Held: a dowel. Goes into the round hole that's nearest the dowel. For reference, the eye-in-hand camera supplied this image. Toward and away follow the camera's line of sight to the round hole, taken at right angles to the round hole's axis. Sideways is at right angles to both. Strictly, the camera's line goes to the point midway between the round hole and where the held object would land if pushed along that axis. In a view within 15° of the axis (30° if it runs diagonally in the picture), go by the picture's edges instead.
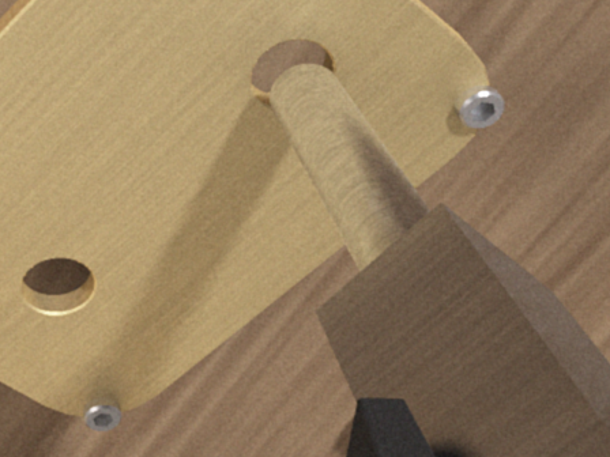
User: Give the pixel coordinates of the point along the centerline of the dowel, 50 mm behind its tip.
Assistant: [466, 354]
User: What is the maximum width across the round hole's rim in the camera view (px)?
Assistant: 84 px
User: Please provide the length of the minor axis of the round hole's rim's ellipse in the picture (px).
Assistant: 66 px
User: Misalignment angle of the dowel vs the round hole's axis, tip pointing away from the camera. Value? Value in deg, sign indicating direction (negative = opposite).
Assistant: 6
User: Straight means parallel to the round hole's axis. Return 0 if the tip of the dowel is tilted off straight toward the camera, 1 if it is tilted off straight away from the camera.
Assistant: 1
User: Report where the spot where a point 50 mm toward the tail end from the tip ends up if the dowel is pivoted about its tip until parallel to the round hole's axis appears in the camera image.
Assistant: [472, 396]
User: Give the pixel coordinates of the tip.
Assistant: [304, 95]
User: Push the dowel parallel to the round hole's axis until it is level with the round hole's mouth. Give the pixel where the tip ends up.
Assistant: [294, 76]
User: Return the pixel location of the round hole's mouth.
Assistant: [292, 76]
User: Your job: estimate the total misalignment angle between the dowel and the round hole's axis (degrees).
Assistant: 6°
